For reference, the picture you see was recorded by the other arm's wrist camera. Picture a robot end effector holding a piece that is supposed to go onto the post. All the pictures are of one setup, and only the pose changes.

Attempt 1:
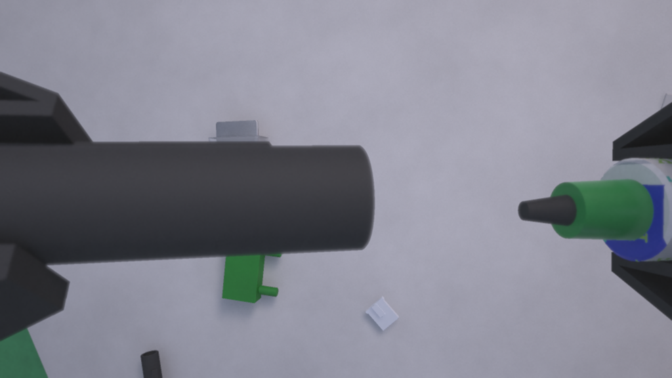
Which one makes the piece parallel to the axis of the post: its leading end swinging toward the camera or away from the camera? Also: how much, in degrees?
Toward, 2 degrees
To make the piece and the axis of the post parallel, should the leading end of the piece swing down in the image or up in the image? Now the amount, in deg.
Down, 1 degree
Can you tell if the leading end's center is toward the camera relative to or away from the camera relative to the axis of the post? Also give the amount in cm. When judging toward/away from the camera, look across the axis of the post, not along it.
Toward, 0.5 cm

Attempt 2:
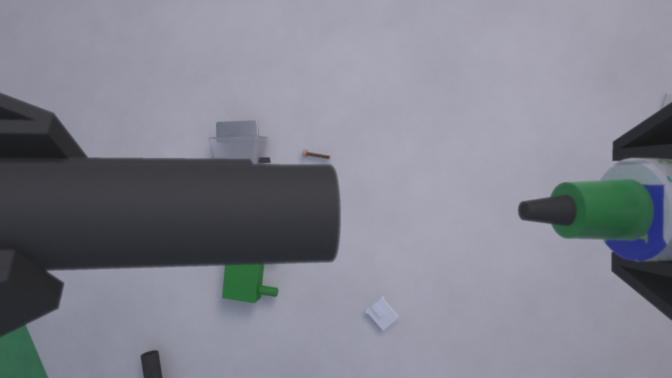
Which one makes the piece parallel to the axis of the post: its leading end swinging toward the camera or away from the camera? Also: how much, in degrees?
0 degrees
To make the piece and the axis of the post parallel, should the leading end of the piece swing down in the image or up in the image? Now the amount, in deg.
0 degrees
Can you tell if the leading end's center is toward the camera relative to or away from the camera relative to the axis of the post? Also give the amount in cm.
0.0 cm

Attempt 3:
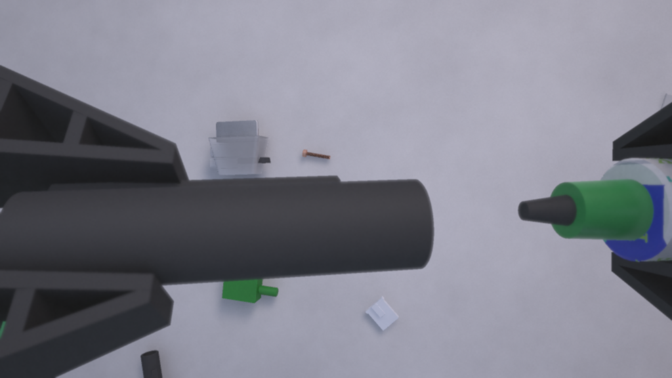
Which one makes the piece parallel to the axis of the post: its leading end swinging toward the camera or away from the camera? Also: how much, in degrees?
Away, 1 degree
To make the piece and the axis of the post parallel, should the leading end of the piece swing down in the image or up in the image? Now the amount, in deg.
Down, 2 degrees
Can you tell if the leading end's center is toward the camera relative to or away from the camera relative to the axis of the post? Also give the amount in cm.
Away, 0.3 cm

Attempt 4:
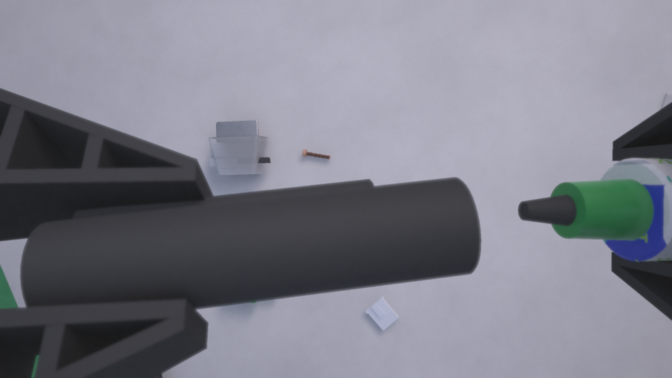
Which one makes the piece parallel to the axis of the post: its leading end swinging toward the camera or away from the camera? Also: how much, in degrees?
Away, 5 degrees
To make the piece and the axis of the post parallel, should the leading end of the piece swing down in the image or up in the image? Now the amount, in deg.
Down, 6 degrees
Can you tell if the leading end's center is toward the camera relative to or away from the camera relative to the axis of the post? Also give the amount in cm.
Toward, 0.3 cm

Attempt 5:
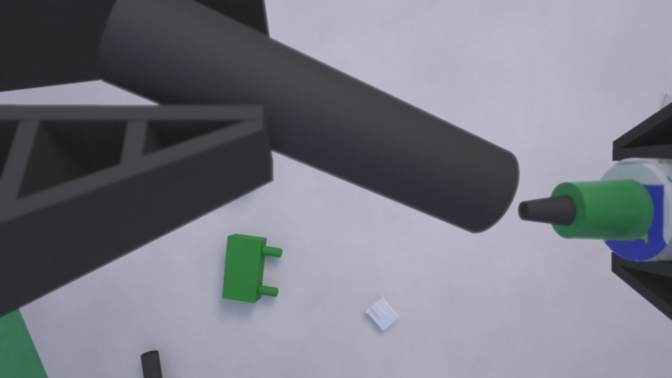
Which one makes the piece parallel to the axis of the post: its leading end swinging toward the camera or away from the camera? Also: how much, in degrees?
Toward, 7 degrees
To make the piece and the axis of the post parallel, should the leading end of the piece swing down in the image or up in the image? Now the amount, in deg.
Up, 21 degrees
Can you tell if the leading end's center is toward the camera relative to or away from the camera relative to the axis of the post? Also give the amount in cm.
Away, 0.2 cm
